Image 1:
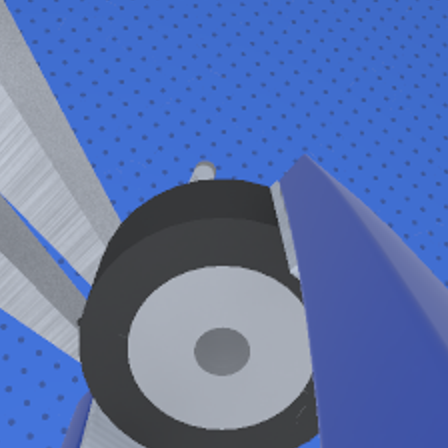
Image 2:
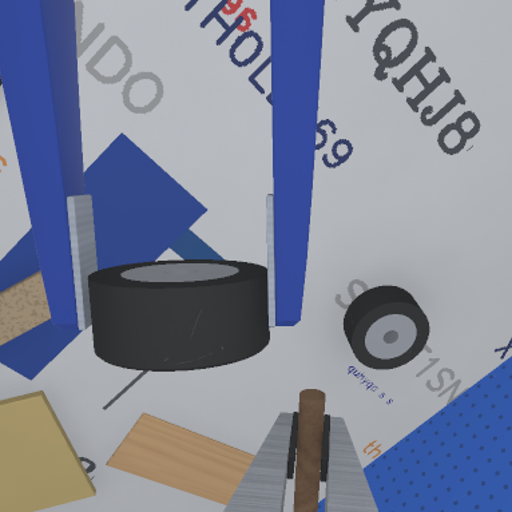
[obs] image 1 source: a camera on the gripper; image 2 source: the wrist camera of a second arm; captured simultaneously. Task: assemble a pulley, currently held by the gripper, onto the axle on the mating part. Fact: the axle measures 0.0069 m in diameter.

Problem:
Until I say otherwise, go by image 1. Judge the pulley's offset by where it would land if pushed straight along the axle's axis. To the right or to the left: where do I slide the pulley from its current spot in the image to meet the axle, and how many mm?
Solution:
To the left, 13.0 mm
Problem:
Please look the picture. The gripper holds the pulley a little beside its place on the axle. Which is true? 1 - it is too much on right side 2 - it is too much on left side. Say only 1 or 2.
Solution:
1
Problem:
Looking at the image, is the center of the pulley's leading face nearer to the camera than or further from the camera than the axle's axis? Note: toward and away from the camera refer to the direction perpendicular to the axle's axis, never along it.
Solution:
nearer
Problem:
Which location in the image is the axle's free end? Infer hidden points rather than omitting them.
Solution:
(122, 373)
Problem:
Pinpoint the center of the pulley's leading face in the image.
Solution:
(220, 295)
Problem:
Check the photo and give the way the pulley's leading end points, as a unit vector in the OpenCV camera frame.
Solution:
[0.00, -0.39, 0.92]
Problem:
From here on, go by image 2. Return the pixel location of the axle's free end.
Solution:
(312, 394)
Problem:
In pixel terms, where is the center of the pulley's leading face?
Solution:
(184, 344)
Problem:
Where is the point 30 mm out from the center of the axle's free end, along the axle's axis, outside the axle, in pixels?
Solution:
(319, 284)
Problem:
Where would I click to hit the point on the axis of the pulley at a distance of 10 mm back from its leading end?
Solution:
(182, 305)
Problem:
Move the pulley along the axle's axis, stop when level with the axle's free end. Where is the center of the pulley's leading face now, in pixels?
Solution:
(185, 390)
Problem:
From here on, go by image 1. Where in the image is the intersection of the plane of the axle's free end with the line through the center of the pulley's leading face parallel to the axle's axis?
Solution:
(227, 266)
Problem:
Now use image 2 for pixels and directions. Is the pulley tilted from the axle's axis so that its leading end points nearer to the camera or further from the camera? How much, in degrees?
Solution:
5° nearer
